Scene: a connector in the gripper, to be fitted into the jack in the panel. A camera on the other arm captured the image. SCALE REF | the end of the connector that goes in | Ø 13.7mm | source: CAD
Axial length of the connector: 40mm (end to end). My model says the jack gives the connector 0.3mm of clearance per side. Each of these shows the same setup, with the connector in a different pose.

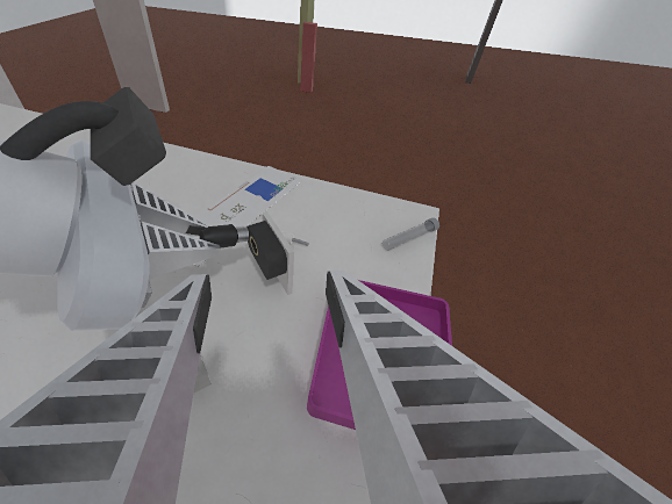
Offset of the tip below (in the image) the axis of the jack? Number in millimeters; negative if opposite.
-12.2

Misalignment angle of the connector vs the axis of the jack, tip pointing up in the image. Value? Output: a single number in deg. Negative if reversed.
-9

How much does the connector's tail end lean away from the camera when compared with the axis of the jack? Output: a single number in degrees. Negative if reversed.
-14

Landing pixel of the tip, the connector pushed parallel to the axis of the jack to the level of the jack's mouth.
(251, 232)

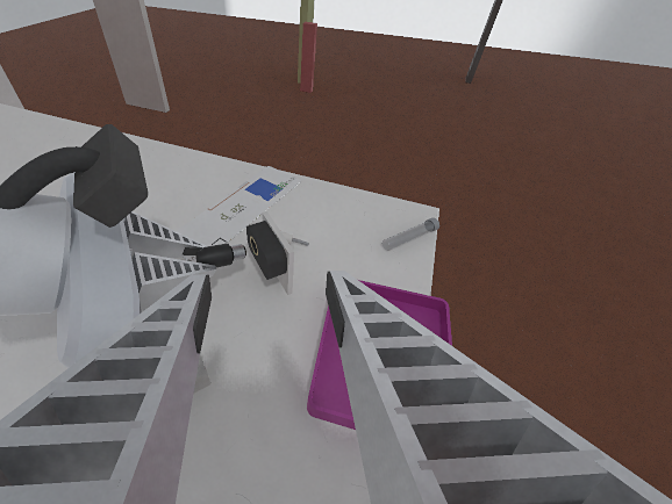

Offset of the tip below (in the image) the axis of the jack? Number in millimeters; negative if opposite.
1.6

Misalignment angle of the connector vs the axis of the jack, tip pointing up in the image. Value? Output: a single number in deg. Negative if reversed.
-8

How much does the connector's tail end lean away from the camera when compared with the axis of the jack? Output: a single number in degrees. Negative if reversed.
-8

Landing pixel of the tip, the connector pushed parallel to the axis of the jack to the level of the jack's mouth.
(255, 247)

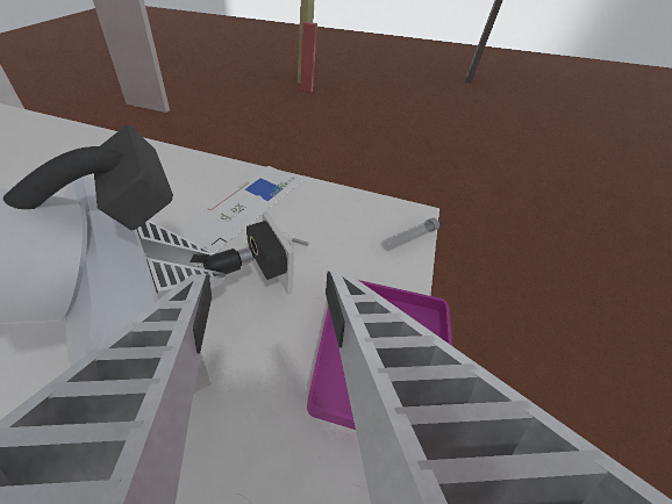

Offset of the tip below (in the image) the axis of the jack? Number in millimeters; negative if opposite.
6.0

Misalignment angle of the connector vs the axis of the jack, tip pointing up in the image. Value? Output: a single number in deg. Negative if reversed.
-1

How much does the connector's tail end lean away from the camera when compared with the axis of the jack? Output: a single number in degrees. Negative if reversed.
-4

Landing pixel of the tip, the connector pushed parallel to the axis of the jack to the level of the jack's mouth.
(258, 251)

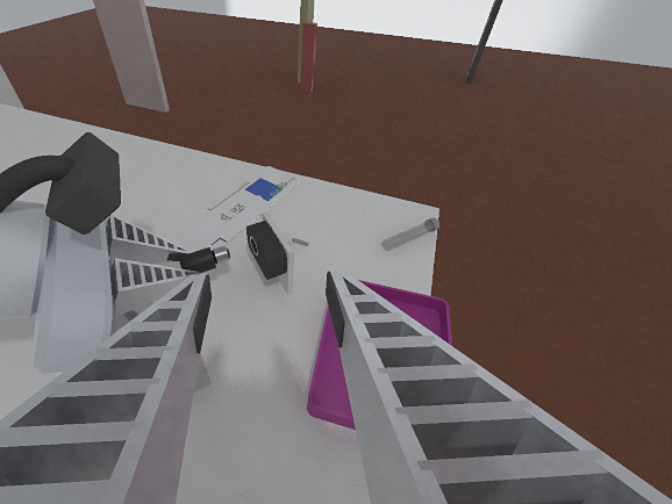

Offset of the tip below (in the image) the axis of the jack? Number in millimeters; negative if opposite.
-1.5

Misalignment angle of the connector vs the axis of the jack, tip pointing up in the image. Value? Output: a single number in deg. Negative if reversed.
-1

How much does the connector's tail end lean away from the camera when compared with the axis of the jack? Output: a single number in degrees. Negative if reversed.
2

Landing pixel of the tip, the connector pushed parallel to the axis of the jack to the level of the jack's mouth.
(253, 244)

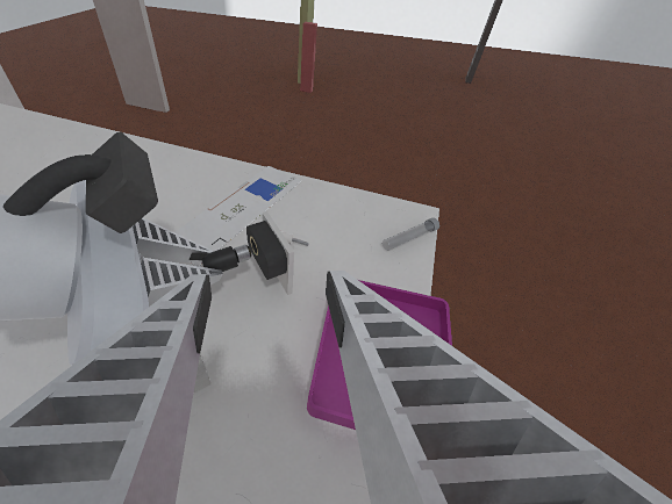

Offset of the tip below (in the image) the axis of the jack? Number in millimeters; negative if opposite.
3.1

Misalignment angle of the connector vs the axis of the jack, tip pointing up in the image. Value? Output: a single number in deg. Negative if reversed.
0

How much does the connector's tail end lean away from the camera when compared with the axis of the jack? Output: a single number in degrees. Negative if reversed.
0

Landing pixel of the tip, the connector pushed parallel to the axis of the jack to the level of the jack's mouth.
(256, 248)

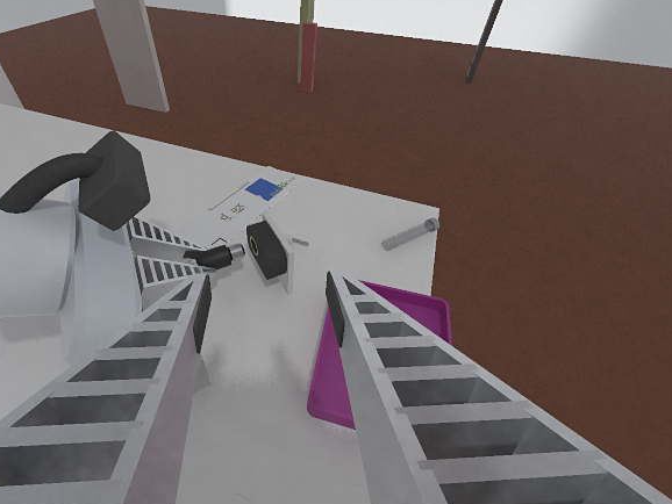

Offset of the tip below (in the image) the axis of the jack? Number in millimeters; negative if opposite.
0.0

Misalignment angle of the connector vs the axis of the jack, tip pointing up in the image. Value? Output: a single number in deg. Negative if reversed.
0

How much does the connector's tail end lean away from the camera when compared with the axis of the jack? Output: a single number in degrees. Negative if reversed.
0

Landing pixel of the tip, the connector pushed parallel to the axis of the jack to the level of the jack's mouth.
(253, 245)
